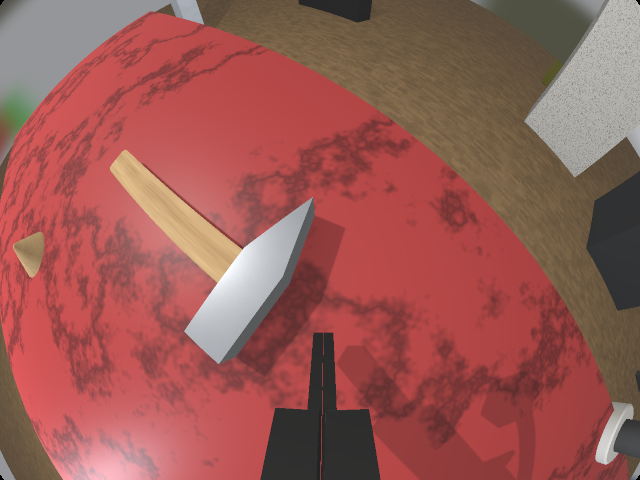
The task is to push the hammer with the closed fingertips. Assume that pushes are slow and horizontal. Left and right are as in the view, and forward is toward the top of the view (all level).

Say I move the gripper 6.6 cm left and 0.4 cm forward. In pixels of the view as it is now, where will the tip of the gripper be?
[209, 330]

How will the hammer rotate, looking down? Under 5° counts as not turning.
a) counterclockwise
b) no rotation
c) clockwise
c
